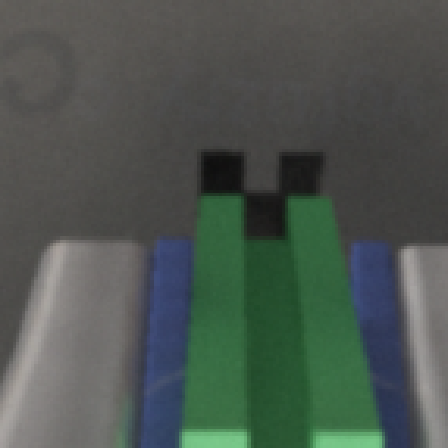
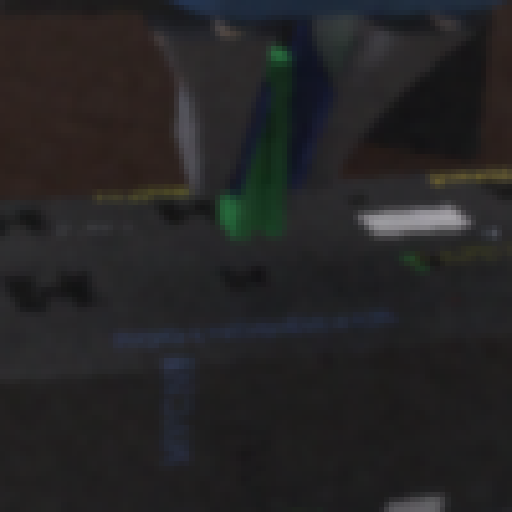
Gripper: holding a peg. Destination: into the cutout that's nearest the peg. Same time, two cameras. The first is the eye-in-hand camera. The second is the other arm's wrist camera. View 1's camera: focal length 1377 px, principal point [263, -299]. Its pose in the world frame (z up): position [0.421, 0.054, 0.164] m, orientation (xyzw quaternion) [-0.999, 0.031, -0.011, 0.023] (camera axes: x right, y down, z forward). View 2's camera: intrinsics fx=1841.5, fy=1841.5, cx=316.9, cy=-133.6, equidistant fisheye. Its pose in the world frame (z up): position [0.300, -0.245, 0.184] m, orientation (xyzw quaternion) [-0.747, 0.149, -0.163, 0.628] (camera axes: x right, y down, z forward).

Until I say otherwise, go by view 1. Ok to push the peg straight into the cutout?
Yes. It's lined up and straight, so push it straight in.
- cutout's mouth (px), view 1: [260, 215]
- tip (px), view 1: [263, 262]
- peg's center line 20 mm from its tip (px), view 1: [272, 411]
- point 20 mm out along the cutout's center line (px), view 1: [267, 332]
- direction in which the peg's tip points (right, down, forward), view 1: [-0.02, 0.04, 1.00]
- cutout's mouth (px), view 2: [248, 277]
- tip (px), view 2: [251, 228]
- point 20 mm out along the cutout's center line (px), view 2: [254, 167]
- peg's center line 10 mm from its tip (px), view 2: [254, 173]
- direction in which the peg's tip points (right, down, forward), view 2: [-0.06, 0.98, 0.16]
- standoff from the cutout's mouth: 0.009 m
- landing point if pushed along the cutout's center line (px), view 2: [248, 277]
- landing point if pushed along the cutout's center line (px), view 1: [260, 215]

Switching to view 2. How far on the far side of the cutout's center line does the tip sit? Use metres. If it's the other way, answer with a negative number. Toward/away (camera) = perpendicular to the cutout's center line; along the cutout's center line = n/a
0.000
